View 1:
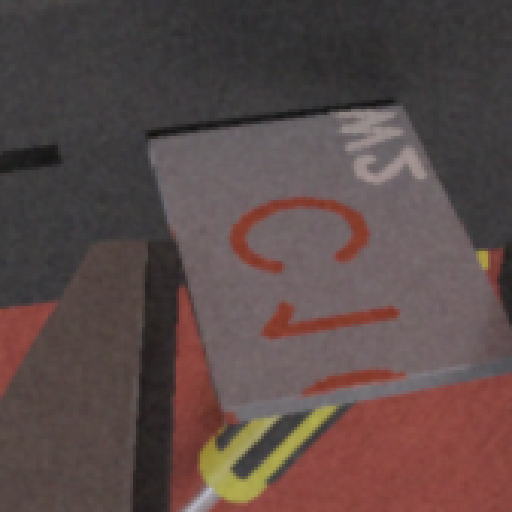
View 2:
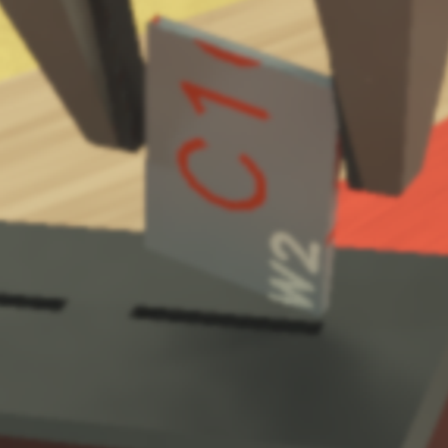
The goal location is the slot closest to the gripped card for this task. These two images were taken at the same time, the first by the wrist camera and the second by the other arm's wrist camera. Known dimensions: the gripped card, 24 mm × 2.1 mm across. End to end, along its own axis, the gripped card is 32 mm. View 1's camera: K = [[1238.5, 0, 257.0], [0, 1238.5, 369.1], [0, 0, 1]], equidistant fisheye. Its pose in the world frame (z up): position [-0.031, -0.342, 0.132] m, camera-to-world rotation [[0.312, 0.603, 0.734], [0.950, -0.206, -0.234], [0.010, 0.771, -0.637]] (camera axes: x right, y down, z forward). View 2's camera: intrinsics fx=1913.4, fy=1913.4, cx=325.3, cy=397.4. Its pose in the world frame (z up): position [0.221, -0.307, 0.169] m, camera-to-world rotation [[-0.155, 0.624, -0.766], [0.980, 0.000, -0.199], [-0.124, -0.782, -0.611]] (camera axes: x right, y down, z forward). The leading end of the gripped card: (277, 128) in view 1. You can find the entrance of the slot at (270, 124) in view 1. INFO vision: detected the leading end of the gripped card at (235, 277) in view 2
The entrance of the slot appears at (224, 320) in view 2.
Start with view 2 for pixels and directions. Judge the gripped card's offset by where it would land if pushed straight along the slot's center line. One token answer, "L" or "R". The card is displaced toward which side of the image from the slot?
R
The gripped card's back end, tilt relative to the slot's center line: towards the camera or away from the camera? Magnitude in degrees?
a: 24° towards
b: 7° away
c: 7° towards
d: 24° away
c
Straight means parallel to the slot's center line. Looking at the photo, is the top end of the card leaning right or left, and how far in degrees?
Right, 10°
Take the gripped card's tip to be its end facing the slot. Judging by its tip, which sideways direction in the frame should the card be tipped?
Right
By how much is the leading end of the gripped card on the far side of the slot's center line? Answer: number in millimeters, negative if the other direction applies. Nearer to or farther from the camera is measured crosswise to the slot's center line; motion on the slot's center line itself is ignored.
2
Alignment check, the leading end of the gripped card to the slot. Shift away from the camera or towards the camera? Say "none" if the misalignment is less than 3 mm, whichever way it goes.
none
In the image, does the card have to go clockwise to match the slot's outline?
No.
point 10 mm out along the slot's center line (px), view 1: (272, 193)
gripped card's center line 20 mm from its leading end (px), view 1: (335, 279)
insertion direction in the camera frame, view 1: [-0.01, -0.77, 0.64]
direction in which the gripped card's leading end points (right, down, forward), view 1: [-0.23, -0.75, 0.62]
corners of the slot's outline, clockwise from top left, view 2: (135, 305), (325, 322), (318, 335), (127, 318)
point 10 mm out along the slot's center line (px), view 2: (211, 250)
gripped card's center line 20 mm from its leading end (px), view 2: (241, 141)
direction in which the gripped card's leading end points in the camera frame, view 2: [-0.07, 0.72, 0.69]
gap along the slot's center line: 4 mm
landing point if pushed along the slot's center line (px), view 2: (240, 306)
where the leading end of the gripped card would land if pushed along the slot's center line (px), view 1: (276, 100)
